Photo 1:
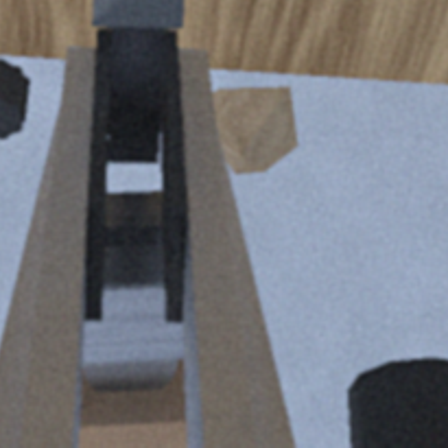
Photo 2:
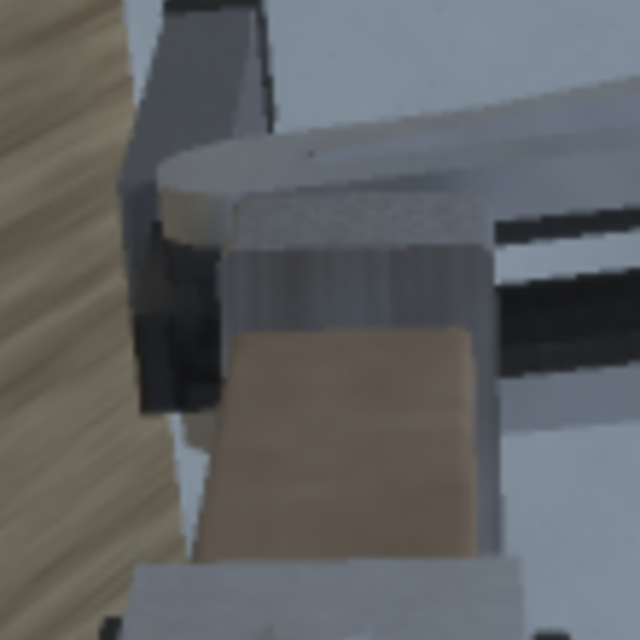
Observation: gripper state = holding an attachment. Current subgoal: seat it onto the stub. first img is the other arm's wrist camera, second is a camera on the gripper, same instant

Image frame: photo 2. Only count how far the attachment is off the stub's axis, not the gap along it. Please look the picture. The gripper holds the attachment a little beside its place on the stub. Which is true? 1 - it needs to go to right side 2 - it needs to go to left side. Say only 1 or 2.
2
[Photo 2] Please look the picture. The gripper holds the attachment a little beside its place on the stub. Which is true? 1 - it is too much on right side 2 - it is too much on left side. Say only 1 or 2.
1
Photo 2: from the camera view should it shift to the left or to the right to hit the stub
to the left
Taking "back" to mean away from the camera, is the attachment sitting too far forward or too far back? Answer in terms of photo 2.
too far forward
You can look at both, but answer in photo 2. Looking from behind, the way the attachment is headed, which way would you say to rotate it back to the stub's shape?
Counterclockwise.
